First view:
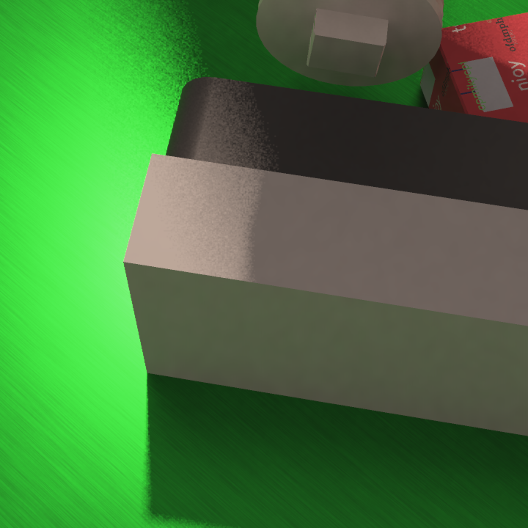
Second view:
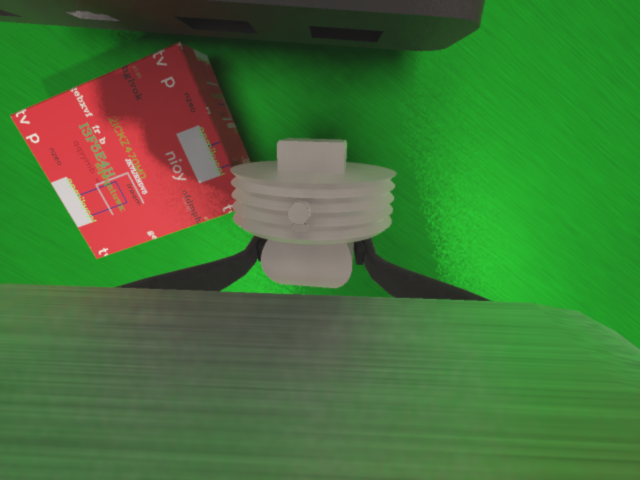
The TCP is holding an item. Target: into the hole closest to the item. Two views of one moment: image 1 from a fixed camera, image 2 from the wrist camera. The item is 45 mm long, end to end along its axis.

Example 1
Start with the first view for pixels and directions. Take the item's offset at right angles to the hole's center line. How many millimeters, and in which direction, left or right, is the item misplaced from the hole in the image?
6.8 mm, right
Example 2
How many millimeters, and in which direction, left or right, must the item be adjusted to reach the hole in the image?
6.8 mm, left
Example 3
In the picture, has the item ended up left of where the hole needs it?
No
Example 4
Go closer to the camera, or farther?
Farther.
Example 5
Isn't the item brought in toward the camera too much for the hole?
Yes
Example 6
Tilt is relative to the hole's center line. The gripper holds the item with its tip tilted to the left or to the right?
The tip is tilted to the right.
